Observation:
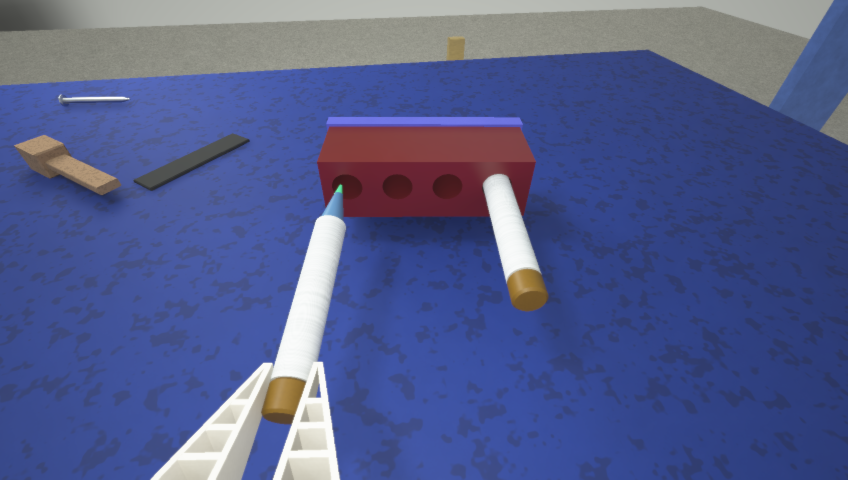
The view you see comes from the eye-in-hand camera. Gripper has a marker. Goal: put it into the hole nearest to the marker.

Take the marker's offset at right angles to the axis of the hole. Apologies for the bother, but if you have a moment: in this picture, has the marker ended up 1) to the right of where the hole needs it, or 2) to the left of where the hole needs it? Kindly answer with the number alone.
2
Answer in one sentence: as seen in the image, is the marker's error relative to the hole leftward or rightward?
Its error is leftward.
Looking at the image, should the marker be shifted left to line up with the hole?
No
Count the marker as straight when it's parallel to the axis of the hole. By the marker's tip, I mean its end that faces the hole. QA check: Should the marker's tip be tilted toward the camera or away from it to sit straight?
The tip should be tilted 8° away from the camera.
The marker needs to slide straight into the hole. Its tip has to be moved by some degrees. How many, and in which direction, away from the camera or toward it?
8 degrees, away from the camera.
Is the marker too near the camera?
Yes
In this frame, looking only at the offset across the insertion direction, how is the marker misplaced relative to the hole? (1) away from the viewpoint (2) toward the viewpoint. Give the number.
2
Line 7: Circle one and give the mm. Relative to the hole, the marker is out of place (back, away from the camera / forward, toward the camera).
Forward, toward the camera, 1.4 mm
